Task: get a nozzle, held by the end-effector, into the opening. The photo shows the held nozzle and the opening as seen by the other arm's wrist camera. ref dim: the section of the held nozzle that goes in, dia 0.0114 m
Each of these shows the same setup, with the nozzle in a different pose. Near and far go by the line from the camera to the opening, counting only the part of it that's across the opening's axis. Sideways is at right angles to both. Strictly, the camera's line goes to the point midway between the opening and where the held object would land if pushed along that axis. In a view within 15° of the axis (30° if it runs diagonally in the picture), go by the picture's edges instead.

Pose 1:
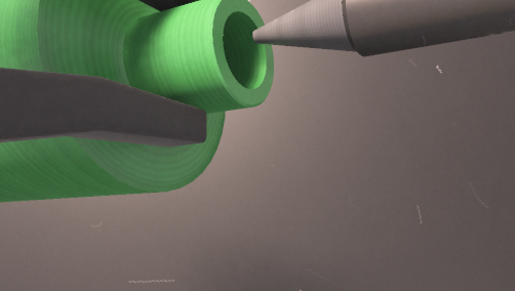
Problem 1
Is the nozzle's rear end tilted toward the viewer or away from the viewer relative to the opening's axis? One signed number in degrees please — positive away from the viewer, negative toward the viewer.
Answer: +3.6

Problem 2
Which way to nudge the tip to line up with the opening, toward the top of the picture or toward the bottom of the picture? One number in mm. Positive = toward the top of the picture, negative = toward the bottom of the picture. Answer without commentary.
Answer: -2

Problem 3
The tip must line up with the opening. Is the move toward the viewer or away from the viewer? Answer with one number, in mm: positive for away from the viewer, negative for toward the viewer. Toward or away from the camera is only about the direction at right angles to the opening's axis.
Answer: -4
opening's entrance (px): (245, 51)
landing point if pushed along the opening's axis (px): (253, 37)
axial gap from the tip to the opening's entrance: 0 mm

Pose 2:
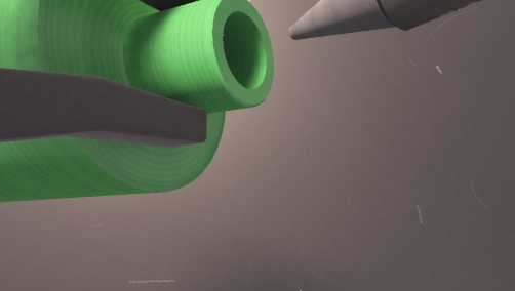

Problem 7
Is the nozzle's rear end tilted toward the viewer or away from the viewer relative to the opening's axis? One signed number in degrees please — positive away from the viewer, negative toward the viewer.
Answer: -6.1

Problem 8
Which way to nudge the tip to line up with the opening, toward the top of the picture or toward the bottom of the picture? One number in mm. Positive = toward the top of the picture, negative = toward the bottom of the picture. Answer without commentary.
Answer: -1

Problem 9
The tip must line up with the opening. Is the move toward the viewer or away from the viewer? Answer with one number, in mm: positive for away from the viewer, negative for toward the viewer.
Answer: -2
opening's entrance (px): (245, 51)
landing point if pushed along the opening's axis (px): (250, 42)
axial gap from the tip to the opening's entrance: 9 mm

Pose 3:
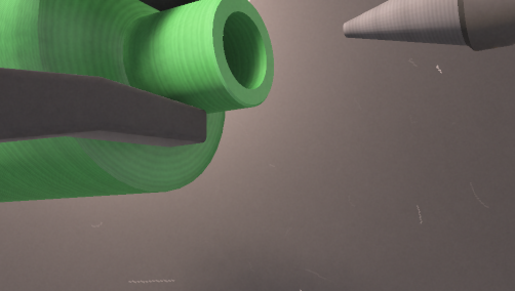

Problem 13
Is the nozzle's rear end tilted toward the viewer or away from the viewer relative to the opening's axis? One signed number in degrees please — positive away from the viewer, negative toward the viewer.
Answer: 0.0

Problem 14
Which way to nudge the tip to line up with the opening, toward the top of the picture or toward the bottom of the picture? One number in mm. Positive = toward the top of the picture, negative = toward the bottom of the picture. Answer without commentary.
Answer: 0

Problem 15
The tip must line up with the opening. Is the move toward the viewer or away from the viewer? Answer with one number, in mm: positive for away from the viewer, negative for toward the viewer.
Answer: 0
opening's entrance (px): (245, 51)
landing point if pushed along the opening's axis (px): (245, 51)
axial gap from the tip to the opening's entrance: 20 mm

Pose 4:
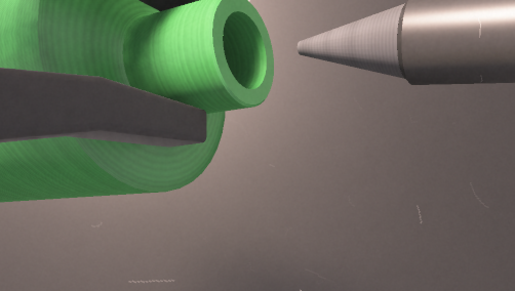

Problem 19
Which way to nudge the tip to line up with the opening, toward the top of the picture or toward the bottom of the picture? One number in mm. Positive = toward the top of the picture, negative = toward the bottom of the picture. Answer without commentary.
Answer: +1

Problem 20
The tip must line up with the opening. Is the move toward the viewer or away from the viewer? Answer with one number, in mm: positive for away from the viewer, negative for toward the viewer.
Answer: -1
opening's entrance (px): (245, 51)
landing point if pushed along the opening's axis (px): (250, 58)
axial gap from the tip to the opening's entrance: 11 mm

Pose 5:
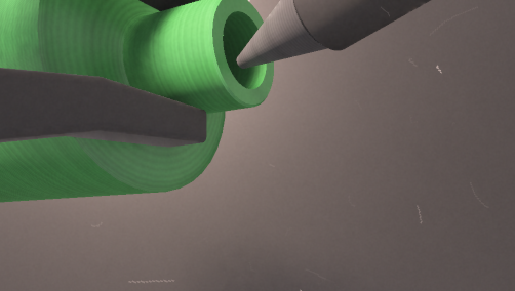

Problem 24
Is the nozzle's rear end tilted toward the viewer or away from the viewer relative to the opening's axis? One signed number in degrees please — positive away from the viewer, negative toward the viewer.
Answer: -10.7

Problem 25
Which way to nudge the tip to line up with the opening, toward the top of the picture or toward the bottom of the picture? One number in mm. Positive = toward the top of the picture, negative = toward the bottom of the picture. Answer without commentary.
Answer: +2

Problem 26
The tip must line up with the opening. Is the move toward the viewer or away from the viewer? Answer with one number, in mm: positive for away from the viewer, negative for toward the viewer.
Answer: +3
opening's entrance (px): (245, 51)
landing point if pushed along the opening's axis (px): (239, 62)
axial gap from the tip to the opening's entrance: 1 mm

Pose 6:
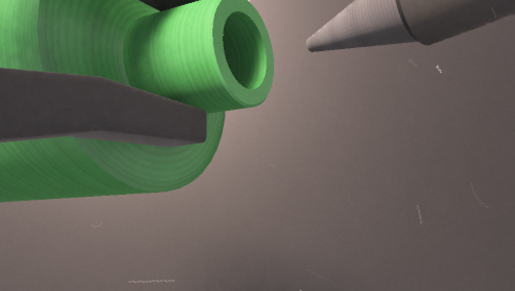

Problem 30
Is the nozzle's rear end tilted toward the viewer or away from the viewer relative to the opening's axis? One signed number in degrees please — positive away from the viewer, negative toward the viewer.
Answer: -5.7

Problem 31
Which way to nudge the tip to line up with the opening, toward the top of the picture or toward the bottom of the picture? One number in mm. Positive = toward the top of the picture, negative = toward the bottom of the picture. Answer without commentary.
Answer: +1

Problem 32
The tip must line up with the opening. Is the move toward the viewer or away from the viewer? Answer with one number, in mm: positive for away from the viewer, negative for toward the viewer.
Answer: -1
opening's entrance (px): (245, 51)
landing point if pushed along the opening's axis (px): (250, 57)
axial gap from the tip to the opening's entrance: 13 mm

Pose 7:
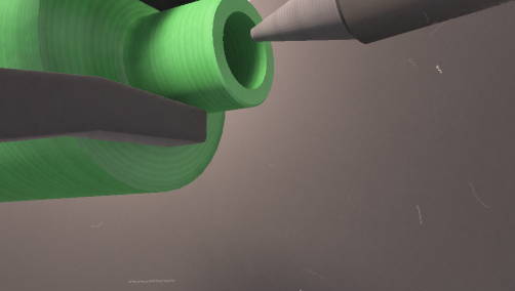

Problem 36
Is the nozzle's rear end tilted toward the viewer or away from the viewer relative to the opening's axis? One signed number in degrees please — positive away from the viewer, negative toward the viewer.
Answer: -2.9

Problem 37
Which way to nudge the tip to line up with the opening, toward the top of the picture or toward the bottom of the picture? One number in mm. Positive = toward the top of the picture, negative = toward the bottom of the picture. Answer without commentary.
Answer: -2

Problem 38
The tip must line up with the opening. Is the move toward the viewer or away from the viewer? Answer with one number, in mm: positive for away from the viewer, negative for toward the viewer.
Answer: +2
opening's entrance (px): (245, 51)
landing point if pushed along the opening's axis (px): (238, 38)
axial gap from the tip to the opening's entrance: 4 mm

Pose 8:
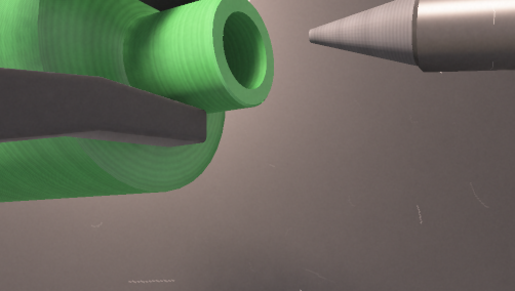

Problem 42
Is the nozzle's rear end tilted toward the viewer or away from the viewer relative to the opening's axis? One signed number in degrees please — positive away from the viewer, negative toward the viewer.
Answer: +3.1

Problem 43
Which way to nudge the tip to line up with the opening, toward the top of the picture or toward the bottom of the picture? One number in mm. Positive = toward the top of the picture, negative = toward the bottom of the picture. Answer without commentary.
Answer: 0

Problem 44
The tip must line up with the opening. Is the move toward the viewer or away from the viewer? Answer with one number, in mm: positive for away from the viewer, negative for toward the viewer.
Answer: -4
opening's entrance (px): (245, 51)
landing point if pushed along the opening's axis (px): (257, 47)
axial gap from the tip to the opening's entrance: 12 mm
